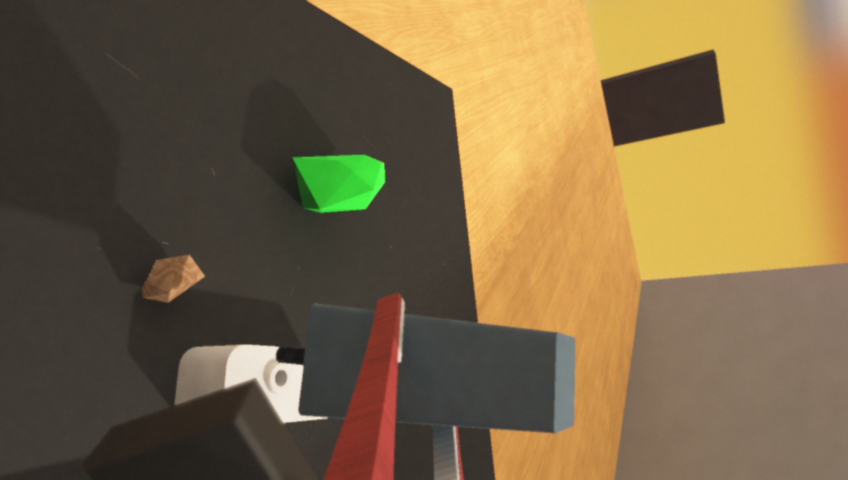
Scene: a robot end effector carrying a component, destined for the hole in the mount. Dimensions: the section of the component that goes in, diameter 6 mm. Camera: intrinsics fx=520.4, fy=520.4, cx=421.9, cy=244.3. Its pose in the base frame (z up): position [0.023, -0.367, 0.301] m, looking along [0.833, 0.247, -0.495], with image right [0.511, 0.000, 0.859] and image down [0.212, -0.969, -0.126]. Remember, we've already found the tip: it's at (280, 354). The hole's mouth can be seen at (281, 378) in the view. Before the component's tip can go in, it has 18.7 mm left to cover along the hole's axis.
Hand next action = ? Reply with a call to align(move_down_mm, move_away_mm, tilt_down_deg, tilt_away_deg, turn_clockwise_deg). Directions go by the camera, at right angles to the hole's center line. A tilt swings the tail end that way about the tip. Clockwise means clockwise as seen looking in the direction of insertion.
align(8.4, 19.0, -5, -4, 0)

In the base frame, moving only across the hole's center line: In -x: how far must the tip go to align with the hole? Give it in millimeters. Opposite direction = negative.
-19.2

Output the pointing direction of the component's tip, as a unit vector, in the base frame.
[-0.07, 0.09, -0.99]

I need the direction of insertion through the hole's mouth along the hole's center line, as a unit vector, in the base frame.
[0.00, 0.00, -1.00]
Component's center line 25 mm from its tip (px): (340, 360)
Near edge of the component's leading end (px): (275, 354)
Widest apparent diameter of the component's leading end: 17 px
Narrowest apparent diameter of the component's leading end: 11 px
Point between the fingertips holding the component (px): (419, 359)
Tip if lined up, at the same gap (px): (317, 378)
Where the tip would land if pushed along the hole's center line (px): (243, 355)
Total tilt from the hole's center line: 6.4°
